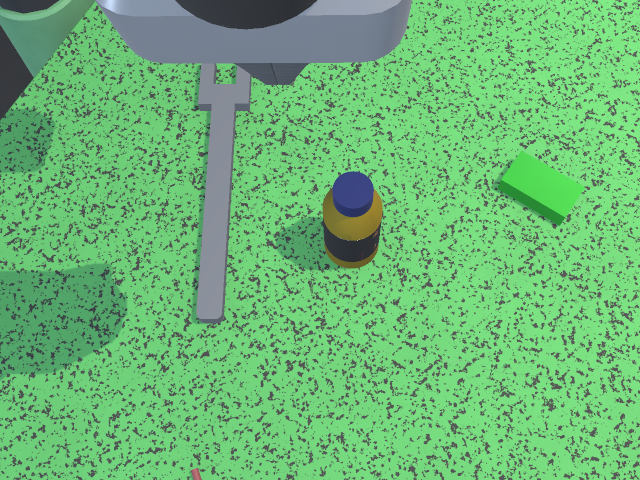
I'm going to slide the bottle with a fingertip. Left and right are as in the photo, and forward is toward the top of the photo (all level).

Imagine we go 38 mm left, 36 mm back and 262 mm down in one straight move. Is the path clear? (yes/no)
yes
